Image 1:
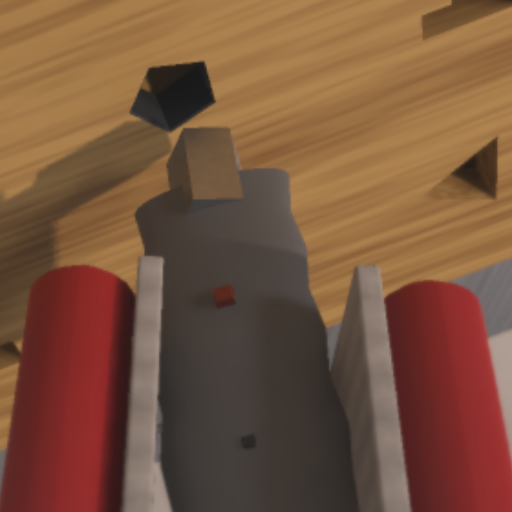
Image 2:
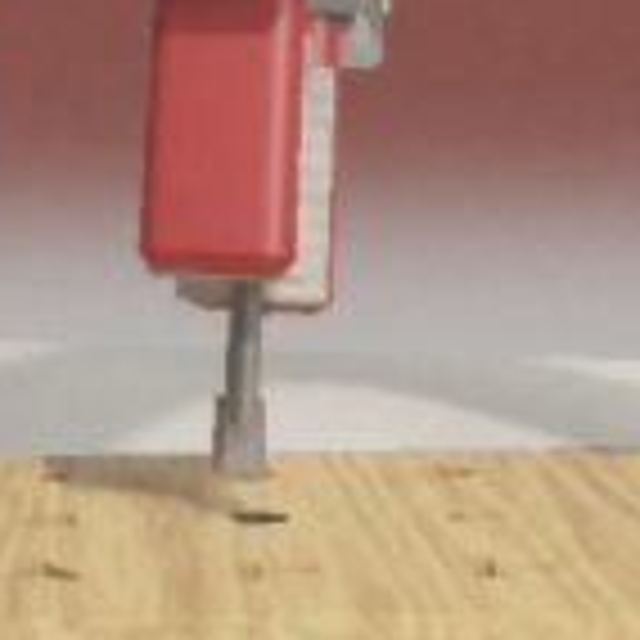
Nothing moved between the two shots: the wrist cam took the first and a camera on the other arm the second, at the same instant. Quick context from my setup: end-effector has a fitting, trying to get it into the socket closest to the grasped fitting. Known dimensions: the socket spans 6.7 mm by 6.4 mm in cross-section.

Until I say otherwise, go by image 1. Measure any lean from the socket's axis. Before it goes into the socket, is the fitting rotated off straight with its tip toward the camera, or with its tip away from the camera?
It's rotated with its tip away from the camera.

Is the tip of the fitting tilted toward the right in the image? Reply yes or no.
yes

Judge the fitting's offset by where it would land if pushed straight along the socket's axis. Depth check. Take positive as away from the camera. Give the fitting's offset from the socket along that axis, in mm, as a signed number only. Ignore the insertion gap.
+2.3

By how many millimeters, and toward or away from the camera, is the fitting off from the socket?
2.3 mm away from the camera.
